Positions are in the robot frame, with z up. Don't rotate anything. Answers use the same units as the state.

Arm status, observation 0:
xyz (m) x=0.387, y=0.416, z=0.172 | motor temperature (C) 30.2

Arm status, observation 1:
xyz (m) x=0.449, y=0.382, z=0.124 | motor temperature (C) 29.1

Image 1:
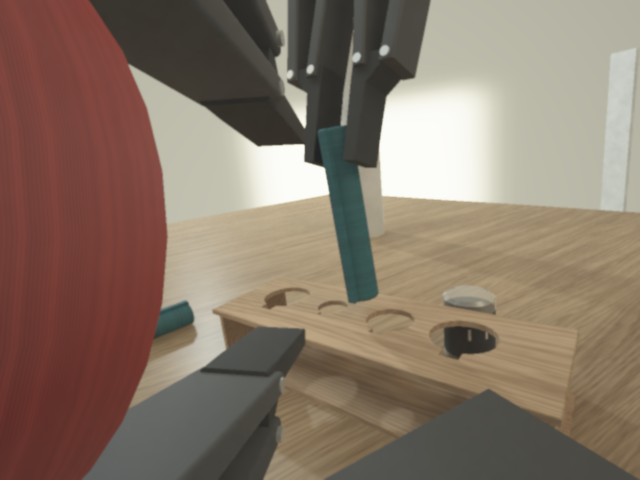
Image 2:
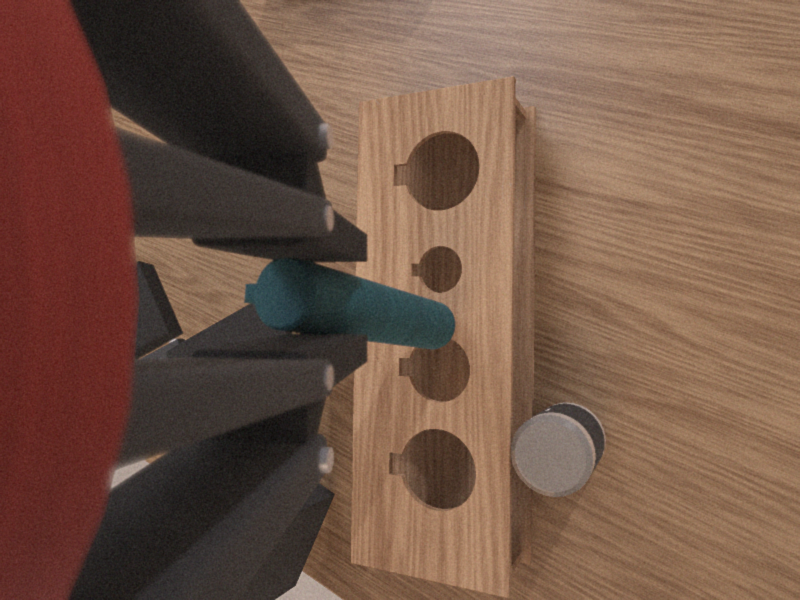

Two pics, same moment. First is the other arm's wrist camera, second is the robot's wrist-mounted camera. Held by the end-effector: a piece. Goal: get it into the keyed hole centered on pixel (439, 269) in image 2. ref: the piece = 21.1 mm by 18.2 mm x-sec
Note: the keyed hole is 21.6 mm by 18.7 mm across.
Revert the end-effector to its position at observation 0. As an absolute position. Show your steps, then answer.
Now at x=0.449, y=0.382, z=0.124
Move by x=-0.062, y=0.034, z=0.048
x: 0.449 - 0.062 = 0.387
y: 0.382 + 0.034 = 0.416
z: 0.124 + 0.048 = 0.172
So: x=0.387, y=0.416, z=0.172
